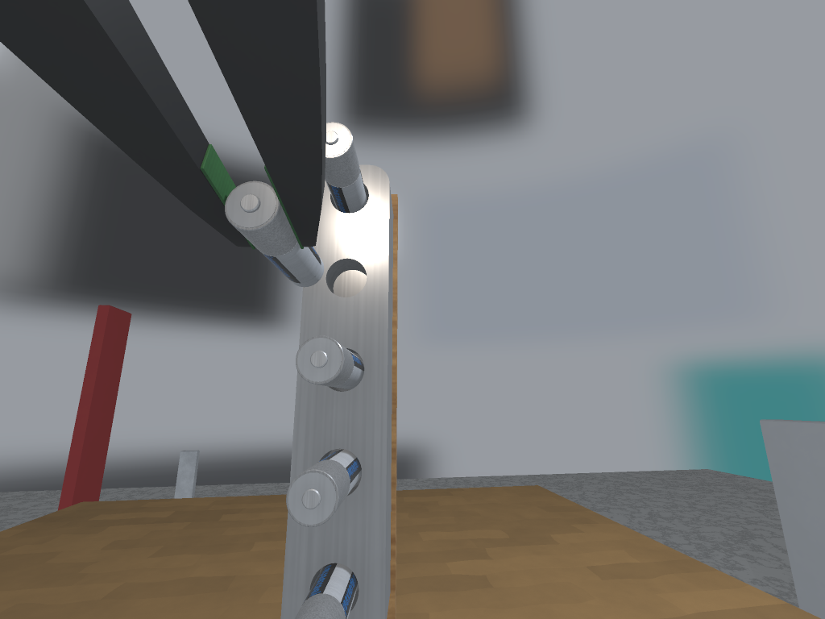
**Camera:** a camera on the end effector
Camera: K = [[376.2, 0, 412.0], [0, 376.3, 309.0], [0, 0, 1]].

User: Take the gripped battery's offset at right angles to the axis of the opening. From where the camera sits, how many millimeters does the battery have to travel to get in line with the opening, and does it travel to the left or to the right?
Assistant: 14.3 mm, to the right
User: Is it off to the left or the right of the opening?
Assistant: left
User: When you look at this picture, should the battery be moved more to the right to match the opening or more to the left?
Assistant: right
